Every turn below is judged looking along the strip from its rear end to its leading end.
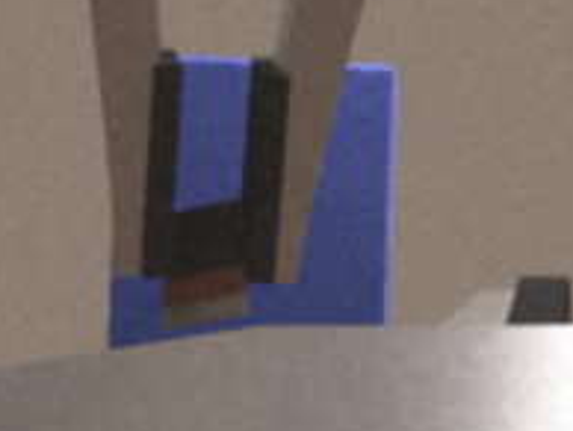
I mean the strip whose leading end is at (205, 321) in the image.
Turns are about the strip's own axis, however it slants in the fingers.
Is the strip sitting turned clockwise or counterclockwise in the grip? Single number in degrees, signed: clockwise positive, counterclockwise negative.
24
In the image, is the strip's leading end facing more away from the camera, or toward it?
toward
